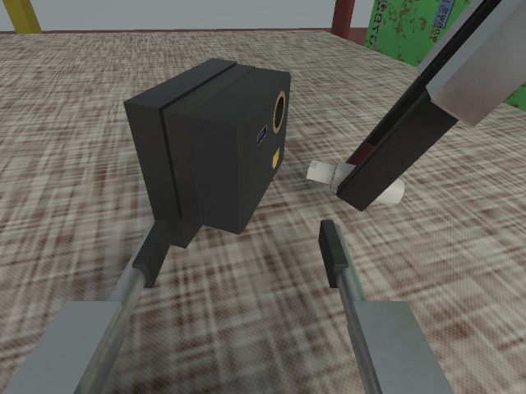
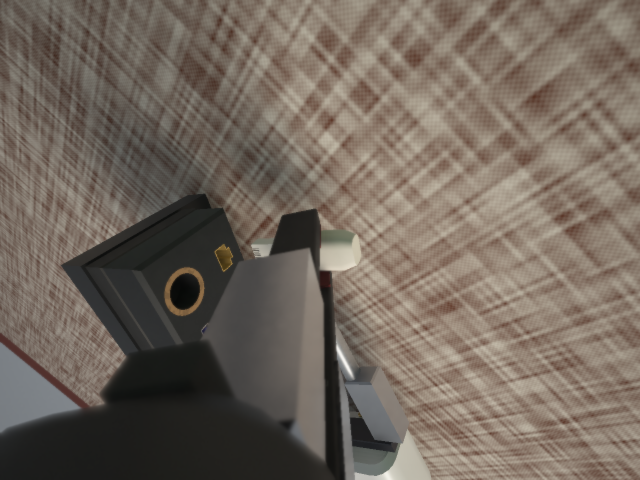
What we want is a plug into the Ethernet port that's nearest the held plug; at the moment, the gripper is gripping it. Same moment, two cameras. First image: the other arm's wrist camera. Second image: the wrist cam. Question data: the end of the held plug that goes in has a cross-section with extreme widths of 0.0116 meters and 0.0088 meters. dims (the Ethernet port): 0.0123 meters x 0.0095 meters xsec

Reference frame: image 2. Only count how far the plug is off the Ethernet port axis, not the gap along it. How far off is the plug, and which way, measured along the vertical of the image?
3.6 mm toward the top
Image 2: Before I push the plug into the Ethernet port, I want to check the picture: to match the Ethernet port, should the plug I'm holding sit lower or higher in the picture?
lower
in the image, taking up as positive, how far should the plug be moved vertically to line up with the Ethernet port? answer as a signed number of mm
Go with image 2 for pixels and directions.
-3.6 mm
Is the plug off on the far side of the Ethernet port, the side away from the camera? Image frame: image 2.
Yes
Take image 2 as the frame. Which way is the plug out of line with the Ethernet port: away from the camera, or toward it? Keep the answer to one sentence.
It is out of line away from the camera.
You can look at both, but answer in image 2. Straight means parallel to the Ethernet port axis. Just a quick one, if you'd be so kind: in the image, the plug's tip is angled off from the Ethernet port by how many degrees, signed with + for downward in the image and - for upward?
+2°
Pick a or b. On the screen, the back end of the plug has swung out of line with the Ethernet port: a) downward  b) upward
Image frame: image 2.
b
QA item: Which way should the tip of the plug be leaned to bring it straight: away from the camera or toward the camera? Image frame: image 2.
The tip should be leaned 3° away from the camera.
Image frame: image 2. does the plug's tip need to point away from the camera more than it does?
yes
